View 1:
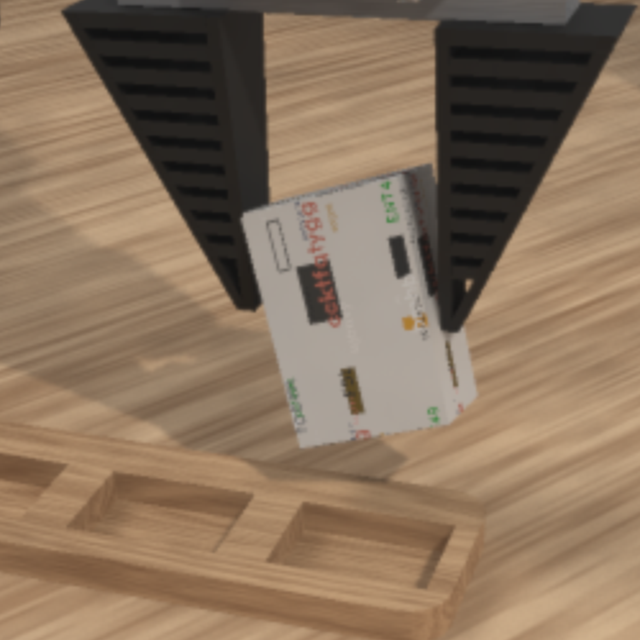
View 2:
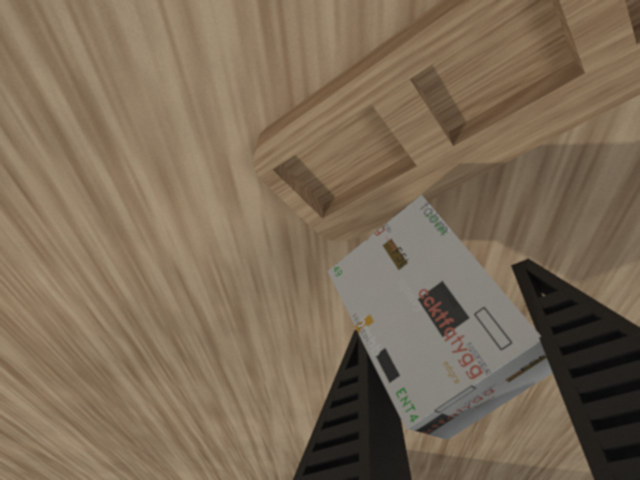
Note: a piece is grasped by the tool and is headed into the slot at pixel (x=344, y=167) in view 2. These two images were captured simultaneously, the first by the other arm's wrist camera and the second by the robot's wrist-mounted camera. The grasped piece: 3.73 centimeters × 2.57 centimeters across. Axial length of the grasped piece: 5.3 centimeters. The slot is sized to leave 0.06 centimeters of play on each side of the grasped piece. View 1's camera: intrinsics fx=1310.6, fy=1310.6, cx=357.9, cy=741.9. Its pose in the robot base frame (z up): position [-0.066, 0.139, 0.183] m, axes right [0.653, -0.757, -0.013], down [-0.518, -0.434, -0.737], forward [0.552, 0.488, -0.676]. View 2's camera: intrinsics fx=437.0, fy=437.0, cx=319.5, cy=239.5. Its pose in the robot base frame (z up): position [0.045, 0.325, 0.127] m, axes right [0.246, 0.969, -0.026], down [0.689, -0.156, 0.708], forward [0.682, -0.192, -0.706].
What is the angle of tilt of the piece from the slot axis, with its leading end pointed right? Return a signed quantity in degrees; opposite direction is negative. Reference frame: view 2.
-21.2
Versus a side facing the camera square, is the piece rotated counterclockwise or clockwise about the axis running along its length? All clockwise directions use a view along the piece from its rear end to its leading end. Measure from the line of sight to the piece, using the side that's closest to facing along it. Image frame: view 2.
Counterclockwise
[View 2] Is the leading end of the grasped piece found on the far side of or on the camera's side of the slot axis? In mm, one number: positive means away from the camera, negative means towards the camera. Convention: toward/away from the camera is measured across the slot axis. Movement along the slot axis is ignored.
+21.8
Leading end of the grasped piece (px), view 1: (389,422)
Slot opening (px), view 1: (361,543)
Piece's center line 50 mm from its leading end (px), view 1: (340,202)
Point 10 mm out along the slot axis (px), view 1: (361,506)
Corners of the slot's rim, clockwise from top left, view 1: (303,501), (455,525), (426,589), (264,562)
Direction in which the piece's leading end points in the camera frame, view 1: [0.23, 0.88, 0.41]
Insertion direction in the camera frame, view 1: [0.01, 0.74, 0.68]
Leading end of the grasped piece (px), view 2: (392,250)
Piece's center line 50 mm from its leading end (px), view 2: (481,384)
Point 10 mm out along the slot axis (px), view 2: (344,187)
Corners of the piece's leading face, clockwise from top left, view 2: (327,270), (421,194), (452,231), (367,297)
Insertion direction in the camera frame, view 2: [0.03, -0.71, 0.71]
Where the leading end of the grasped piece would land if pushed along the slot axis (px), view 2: (387,214)
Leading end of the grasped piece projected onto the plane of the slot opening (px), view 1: (389,487)
